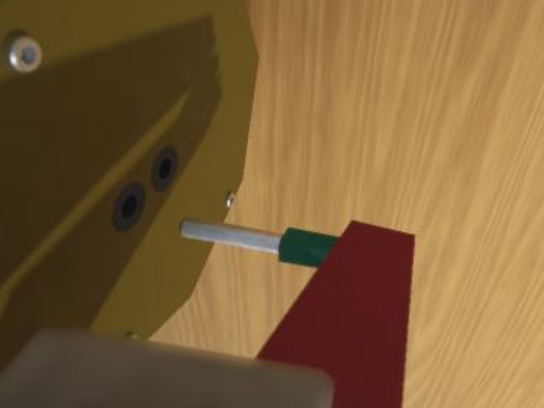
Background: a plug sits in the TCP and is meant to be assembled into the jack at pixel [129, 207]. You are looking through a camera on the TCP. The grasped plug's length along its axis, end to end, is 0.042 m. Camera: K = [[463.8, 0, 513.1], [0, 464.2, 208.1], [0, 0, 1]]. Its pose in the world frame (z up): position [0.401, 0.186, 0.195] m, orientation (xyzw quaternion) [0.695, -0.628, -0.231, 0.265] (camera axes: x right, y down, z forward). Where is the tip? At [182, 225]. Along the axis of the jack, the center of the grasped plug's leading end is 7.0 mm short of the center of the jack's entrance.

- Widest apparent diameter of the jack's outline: 25 px
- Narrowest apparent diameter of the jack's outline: 13 px
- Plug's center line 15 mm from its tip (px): [268, 241]
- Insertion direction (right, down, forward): [-0.95, -0.23, -0.22]
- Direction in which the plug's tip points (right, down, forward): [-0.94, -0.22, -0.26]
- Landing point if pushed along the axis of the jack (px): [141, 217]
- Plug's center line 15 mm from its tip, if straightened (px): [266, 242]
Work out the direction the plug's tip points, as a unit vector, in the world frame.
[0.24, 0.97, 0.05]
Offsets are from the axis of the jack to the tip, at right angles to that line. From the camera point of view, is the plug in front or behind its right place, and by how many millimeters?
Behind, 4.8 mm
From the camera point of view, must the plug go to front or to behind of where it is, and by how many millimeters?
To front, 4.8 mm
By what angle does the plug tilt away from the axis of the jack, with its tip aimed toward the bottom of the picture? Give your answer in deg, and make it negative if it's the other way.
1
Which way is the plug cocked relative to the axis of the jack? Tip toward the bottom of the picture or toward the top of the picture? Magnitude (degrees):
Down, 1°
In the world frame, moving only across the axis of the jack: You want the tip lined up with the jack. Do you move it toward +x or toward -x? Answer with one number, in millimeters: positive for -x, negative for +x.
-4.4
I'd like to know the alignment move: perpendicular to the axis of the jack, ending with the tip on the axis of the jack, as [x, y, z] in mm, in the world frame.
[4.4, -1.0, 2.1]
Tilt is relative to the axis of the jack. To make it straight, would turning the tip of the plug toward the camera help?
No
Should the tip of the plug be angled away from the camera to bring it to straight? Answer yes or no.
yes
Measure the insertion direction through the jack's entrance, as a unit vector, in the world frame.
[0.22, 0.98, 0.00]
